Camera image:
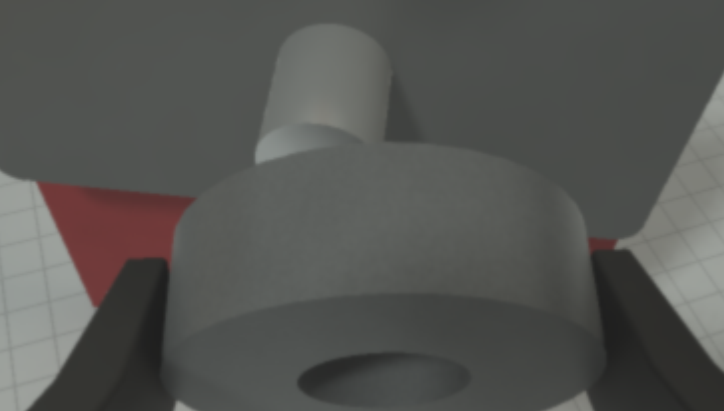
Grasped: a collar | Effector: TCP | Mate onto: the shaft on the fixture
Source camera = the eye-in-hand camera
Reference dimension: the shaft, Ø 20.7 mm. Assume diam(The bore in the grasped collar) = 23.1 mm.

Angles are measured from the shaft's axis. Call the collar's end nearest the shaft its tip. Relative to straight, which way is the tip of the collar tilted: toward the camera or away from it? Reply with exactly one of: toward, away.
toward
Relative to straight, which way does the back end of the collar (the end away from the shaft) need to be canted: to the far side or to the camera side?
Camera side
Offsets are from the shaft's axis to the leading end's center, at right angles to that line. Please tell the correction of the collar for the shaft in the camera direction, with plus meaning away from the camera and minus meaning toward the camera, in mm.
+7 mm
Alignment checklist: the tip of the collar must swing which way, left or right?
right
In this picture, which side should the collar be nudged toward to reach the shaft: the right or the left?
It should be nudged toward the left.
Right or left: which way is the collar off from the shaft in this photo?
It's off to the right.
